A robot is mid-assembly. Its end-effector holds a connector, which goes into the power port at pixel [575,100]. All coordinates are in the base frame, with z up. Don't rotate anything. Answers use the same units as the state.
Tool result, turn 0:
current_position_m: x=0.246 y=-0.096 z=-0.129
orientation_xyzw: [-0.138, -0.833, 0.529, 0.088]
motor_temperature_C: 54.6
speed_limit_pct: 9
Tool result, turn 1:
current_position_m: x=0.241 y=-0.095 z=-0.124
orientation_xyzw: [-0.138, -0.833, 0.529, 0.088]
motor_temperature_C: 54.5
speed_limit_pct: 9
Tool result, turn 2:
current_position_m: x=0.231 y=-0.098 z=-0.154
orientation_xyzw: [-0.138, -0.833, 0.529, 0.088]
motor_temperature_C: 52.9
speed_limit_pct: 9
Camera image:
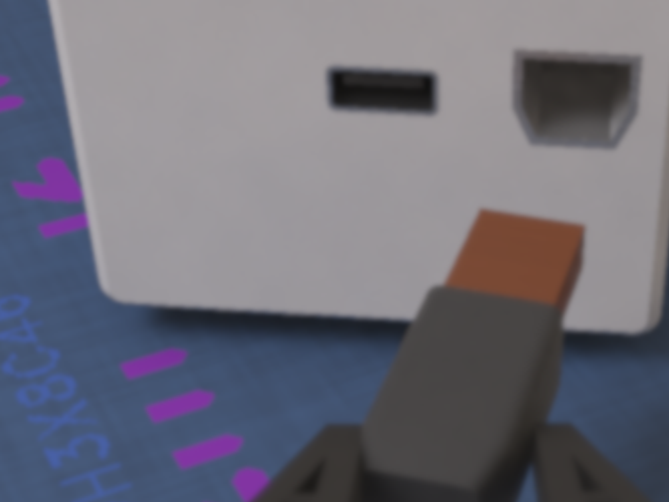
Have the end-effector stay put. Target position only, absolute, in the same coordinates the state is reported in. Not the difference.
x=0.231 y=-0.098 z=-0.154
